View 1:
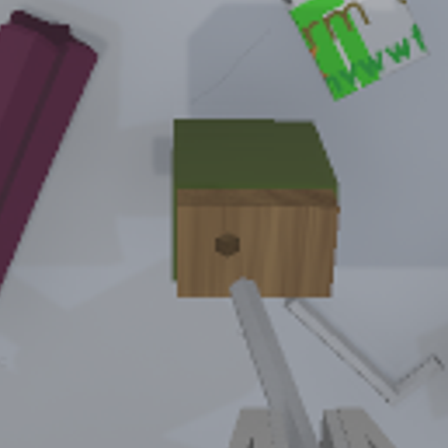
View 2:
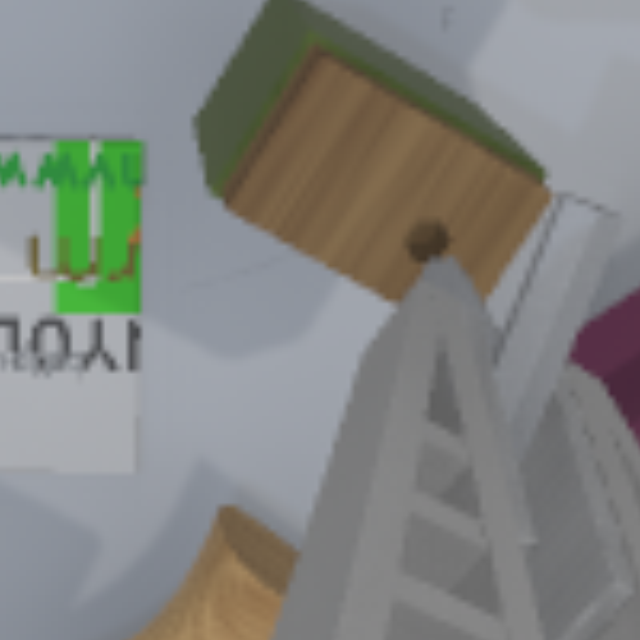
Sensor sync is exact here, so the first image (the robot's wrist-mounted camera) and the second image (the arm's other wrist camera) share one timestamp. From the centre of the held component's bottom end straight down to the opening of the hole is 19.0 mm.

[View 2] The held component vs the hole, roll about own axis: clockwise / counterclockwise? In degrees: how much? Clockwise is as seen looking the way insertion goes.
Can't tell exactly from this view: probably between 4° clockwise and 29° counterclockwise. A closer look or another angle would help.

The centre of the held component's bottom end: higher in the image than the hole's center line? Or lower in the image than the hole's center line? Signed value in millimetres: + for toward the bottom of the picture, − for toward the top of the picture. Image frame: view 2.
-1.1

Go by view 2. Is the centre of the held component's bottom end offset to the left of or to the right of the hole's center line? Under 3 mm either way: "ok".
ok

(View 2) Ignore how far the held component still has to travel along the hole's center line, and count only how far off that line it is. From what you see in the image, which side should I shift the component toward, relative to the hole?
The right

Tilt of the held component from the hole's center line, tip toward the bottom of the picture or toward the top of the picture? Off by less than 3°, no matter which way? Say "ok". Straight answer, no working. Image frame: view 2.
Down

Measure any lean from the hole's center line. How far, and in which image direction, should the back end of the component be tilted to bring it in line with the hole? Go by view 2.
6° to the right

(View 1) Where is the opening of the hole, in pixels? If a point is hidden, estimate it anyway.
(227, 244)

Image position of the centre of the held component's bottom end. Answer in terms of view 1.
(242, 289)

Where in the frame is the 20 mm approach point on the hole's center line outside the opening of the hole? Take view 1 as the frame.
(232, 291)

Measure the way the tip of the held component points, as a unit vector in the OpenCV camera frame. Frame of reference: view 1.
[-0.15, -0.56, 0.82]

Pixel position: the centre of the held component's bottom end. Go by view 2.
(443, 280)

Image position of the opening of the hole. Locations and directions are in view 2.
(427, 241)

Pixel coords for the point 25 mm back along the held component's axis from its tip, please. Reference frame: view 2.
(467, 331)

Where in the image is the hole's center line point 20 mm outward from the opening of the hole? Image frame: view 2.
(460, 291)

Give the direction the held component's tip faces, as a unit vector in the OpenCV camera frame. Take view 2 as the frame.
[0.01, -0.10, 0.99]

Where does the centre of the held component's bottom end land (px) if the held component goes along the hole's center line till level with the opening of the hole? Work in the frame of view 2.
(413, 233)

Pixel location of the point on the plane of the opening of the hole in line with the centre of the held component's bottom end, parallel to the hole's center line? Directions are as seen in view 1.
(237, 244)
